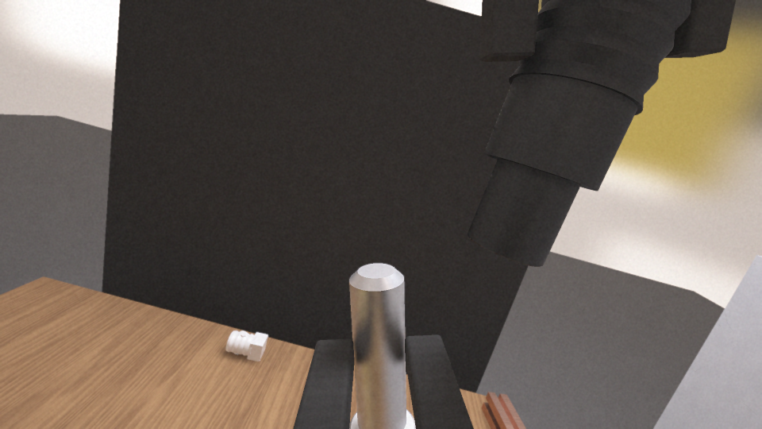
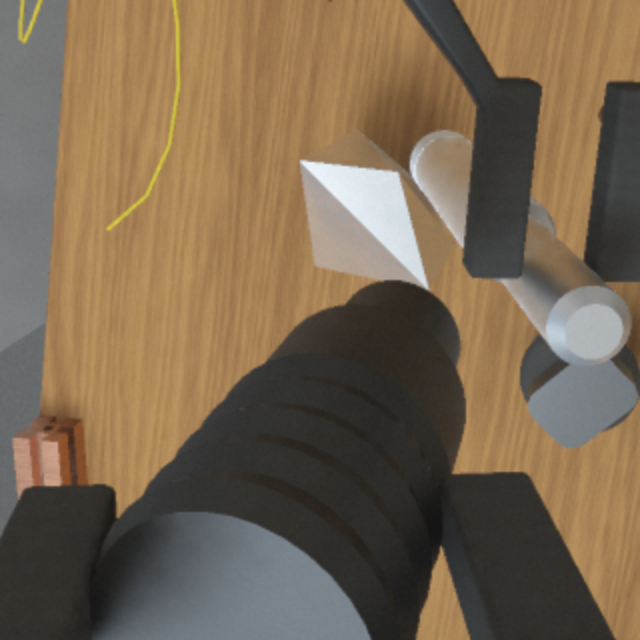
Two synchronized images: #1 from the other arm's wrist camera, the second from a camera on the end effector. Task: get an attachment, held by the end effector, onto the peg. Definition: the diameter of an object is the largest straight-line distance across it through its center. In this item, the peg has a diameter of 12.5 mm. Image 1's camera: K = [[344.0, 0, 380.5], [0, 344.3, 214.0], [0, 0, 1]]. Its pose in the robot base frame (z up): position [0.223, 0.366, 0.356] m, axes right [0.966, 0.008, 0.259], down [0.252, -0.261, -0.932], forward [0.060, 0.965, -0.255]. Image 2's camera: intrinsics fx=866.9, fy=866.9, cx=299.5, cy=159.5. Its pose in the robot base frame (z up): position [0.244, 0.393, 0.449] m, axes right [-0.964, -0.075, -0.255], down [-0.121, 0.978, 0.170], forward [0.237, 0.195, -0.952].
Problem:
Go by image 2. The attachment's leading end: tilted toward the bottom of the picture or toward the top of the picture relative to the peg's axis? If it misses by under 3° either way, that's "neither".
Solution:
neither
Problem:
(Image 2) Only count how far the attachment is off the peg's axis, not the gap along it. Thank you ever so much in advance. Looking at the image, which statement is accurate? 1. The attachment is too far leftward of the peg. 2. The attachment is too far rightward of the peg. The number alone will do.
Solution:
1
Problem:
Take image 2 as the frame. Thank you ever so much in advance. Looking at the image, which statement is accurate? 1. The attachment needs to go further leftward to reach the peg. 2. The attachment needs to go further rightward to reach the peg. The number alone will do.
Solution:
2
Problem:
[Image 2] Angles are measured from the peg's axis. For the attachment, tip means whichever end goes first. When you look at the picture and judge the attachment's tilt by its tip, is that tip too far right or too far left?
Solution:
The tip is too far right.
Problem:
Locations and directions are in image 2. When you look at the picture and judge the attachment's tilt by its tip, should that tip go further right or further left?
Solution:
The tip should go further left.
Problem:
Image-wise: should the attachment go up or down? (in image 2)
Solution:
Down
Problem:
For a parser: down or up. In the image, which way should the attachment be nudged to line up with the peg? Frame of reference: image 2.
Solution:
down
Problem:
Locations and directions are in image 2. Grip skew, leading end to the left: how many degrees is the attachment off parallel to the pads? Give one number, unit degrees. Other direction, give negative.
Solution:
-20
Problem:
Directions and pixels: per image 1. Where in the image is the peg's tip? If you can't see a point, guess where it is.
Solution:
(376, 270)
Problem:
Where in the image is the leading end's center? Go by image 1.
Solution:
(503, 249)
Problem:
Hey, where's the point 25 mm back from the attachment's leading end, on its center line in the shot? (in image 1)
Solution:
(550, 141)
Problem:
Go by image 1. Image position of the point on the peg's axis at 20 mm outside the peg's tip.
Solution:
(372, 182)
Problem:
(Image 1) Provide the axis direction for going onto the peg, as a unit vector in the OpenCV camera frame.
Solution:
[0.03, 0.97, 0.24]
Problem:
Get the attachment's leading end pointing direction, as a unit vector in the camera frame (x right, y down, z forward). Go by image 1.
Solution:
[-0.32, 0.92, 0.22]
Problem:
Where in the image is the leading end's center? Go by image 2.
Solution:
(398, 338)
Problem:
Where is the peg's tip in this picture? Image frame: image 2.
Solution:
(593, 331)
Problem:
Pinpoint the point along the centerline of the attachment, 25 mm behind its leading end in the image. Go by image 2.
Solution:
(350, 426)
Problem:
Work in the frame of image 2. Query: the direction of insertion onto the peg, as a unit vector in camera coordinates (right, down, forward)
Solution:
[-0.03, -0.22, 0.98]
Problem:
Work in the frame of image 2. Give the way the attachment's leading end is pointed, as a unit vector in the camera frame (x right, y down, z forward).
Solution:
[0.31, -0.20, 0.93]
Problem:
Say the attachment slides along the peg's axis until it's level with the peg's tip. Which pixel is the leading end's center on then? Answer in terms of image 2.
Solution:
(394, 327)
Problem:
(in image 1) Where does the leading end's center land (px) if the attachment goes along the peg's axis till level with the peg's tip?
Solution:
(502, 265)
